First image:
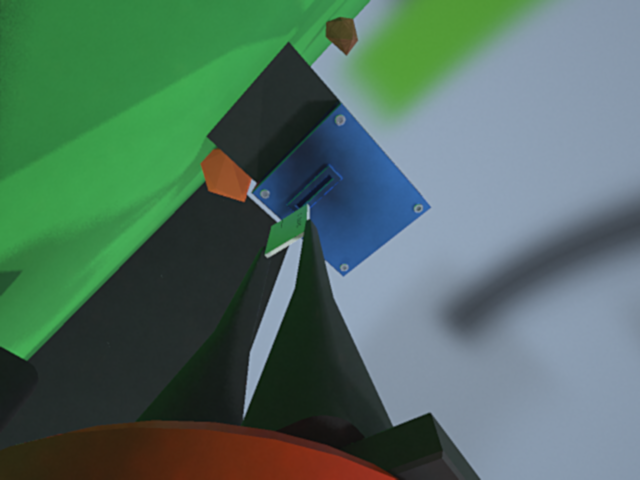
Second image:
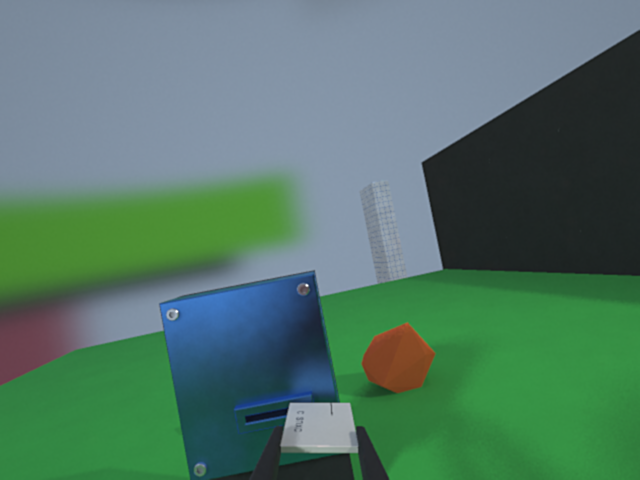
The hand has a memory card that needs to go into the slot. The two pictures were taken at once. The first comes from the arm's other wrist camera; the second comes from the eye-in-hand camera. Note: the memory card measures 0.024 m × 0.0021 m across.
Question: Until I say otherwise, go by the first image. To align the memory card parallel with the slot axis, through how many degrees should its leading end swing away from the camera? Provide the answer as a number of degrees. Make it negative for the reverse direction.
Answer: 0.9
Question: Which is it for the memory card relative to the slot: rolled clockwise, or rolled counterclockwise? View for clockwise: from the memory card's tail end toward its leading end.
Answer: Clockwise
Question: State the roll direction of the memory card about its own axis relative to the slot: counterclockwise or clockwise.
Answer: Clockwise
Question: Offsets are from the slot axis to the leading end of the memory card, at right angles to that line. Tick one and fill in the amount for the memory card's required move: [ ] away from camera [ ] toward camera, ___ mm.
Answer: Toward camera, 15 mm
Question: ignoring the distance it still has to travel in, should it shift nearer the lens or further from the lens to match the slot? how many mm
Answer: nearer the lens, 15 mm
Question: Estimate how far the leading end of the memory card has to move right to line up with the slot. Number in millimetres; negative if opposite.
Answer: 11
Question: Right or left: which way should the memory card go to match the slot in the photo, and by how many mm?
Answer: Right, 11 mm
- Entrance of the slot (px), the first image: (313, 192)
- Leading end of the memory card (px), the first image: (290, 216)
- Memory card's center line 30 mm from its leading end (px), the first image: (286, 242)
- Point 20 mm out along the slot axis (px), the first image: (313, 205)
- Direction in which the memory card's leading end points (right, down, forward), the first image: [-0.02, -0.46, 0.89]
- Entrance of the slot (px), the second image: (275, 414)
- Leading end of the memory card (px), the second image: (320, 405)
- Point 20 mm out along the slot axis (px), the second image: (267, 442)
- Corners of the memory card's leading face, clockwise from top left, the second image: (290, 402), (349, 402), (349, 408), (290, 408)
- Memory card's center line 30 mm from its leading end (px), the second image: (319, 446)
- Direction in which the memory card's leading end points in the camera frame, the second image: [0.01, 0.06, 1.00]
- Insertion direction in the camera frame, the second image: [0.00, 0.03, 1.00]
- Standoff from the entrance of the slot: 1 mm
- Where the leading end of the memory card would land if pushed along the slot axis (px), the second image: (320, 404)
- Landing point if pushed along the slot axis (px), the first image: (290, 215)
